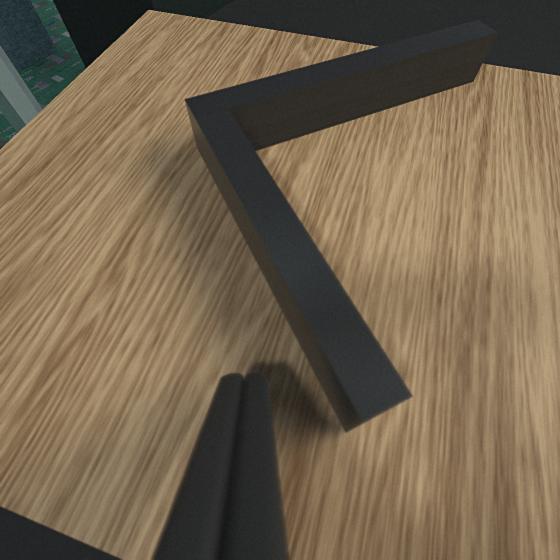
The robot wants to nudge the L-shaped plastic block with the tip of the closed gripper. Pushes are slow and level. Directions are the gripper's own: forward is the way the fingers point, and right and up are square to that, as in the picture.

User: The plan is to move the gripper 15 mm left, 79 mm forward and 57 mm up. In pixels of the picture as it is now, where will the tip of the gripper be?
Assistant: (218, 151)

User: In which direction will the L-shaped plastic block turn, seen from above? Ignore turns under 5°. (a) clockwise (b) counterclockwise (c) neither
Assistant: c
